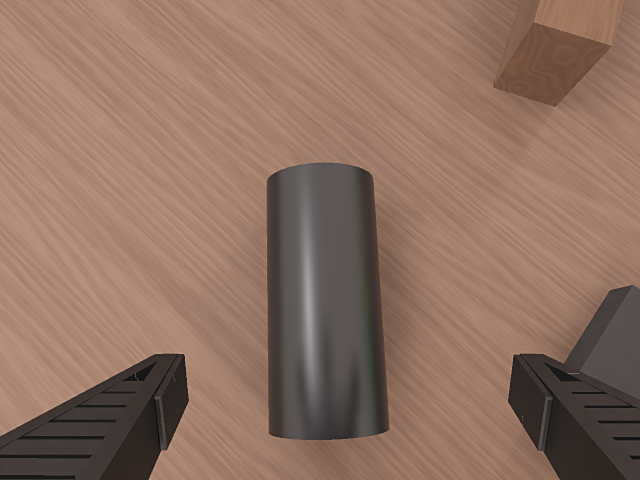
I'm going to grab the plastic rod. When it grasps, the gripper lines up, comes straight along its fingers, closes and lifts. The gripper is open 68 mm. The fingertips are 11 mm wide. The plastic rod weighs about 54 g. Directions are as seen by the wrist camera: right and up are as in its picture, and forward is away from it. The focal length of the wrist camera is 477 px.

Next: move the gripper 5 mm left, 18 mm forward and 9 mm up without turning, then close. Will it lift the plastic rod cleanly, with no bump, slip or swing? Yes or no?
No
